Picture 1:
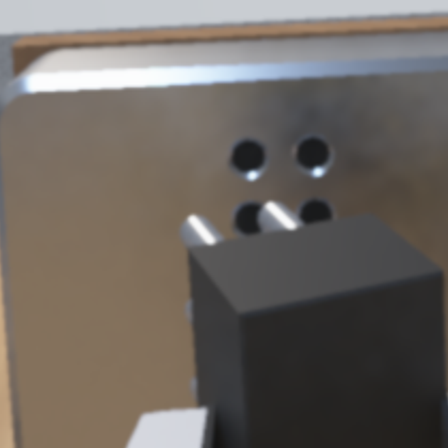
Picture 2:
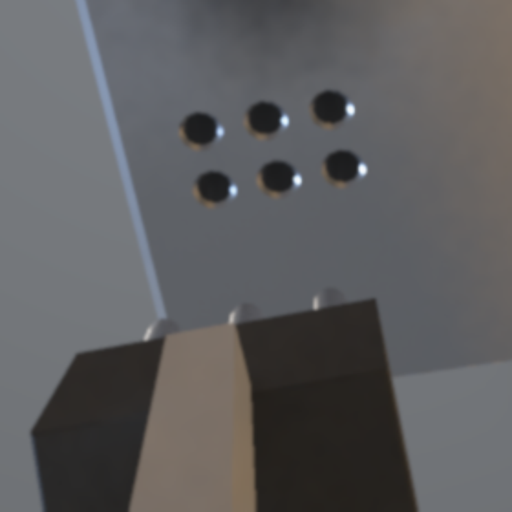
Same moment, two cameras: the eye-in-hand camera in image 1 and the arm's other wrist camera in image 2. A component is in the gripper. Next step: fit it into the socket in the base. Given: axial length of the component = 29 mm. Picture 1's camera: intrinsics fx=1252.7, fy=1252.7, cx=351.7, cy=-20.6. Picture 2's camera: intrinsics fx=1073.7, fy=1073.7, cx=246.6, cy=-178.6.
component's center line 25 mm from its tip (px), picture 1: [332, 417]
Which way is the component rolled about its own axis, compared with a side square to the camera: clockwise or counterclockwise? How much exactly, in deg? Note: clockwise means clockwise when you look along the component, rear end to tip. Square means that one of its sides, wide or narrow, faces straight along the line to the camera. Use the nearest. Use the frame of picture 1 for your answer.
clockwise, 32 degrees
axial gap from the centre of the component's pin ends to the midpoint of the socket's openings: 30.7 mm
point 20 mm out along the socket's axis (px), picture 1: [281, 276]
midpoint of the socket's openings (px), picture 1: [283, 219]
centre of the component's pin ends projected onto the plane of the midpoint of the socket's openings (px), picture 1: [250, 207]
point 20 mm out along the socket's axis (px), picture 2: [267, 253]
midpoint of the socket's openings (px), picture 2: [271, 150]
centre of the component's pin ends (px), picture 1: [239, 301]
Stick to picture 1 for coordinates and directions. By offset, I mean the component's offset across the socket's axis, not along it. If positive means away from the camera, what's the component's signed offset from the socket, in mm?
-1.2 mm
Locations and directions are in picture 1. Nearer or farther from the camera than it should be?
nearer
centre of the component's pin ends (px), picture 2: [255, 364]
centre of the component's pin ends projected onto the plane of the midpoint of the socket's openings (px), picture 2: [264, 181]
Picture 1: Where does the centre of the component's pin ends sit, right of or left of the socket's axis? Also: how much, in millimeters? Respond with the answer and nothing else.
left, 4.2 mm
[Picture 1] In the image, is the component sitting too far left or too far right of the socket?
Left
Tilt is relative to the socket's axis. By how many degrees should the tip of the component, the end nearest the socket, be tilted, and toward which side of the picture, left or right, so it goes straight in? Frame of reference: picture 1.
20° to the right
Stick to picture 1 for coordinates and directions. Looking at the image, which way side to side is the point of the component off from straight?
Left
